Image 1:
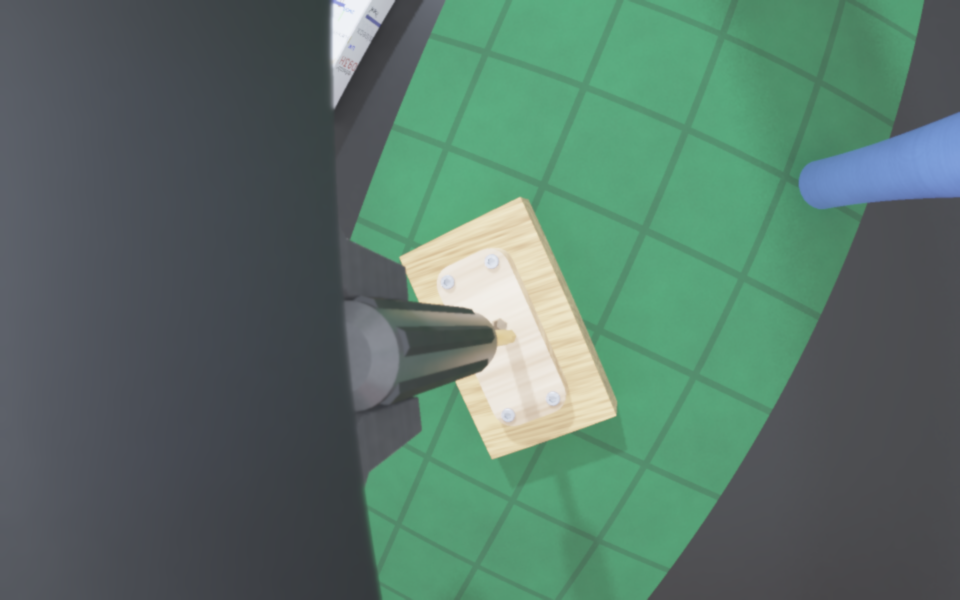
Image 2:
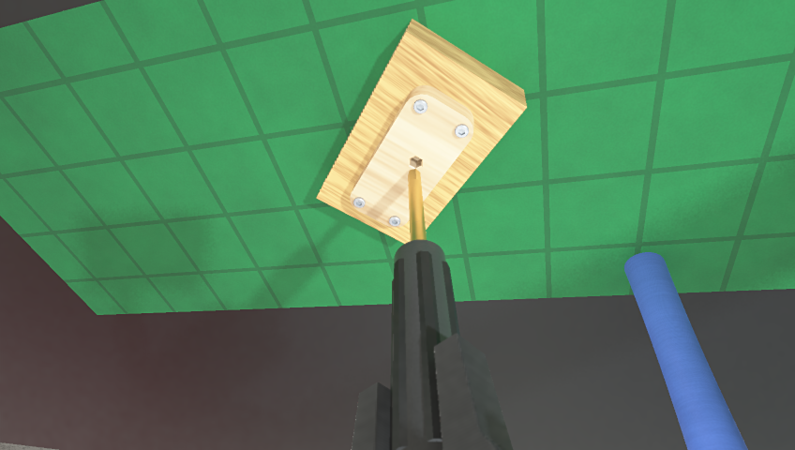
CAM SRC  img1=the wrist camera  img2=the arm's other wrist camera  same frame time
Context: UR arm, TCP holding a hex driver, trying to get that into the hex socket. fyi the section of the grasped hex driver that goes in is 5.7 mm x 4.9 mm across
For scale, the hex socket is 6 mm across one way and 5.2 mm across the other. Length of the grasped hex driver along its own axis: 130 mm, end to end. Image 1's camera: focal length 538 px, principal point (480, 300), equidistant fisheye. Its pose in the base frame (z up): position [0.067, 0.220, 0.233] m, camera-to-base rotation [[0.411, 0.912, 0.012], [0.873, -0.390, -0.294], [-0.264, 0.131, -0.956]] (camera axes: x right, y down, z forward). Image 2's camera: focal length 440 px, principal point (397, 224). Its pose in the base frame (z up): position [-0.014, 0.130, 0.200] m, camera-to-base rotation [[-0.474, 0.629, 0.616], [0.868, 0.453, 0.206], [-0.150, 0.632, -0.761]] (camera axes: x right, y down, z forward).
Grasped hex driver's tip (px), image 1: (509, 336)
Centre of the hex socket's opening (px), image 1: (499, 326)
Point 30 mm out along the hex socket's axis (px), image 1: (478, 343)
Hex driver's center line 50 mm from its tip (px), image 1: (476, 340)
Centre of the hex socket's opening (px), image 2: (415, 162)
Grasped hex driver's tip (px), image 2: (414, 173)
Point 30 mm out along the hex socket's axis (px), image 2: (406, 204)
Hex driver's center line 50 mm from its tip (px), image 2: (418, 242)
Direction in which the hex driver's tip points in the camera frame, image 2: [0.00, -0.57, 0.82]
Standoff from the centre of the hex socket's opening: 0.06 cm
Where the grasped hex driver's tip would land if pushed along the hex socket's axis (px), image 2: (414, 173)
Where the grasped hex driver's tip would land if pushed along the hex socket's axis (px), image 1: (509, 336)
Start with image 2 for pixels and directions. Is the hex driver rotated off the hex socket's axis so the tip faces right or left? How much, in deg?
Left, 8 deg
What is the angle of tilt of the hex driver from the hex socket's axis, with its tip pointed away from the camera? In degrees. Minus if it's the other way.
7
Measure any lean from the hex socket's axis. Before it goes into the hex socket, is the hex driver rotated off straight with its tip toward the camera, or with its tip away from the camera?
It's rotated with its tip away from the camera.
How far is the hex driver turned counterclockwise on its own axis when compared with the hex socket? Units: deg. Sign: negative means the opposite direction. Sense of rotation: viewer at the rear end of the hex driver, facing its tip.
-14
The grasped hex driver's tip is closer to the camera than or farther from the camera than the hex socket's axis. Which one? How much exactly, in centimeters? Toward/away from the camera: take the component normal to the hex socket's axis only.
Farther, 0.52 cm
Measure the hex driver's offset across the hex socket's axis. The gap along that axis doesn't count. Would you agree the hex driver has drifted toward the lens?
No
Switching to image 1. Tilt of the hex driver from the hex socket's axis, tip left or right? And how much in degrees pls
Left, 1 deg
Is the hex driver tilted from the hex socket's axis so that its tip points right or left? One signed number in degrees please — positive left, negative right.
1
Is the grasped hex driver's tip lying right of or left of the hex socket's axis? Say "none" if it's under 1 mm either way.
Right
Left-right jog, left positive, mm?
4.0 mm
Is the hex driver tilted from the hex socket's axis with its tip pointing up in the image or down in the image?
Down
